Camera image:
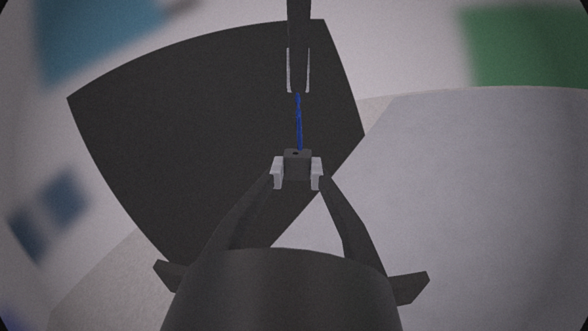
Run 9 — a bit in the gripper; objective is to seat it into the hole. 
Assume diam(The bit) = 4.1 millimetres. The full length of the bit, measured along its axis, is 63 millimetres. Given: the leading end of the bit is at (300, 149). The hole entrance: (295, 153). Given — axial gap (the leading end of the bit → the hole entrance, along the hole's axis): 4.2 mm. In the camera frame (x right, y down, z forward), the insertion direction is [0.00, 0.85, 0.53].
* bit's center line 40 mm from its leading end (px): (297, 101)
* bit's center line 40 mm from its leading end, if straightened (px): (300, 100)
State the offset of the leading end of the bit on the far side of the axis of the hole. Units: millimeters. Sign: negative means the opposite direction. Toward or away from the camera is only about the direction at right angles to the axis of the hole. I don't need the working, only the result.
-2.2
